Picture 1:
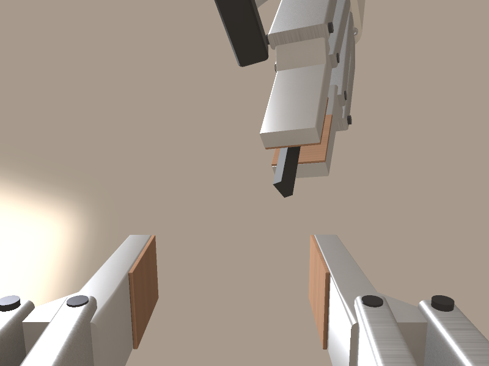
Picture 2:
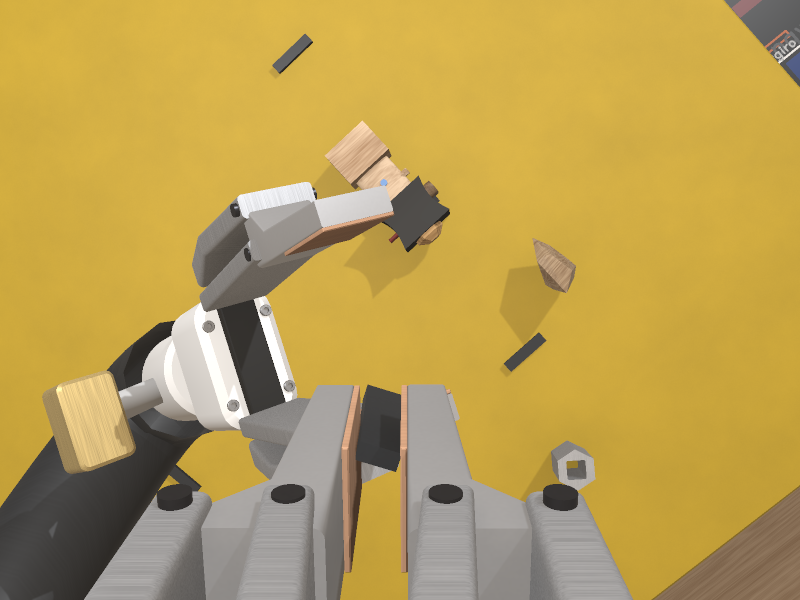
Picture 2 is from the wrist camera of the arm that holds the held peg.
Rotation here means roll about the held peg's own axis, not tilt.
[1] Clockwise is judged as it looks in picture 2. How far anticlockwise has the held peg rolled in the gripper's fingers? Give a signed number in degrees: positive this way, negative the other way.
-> -18
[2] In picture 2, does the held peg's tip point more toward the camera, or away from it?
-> away
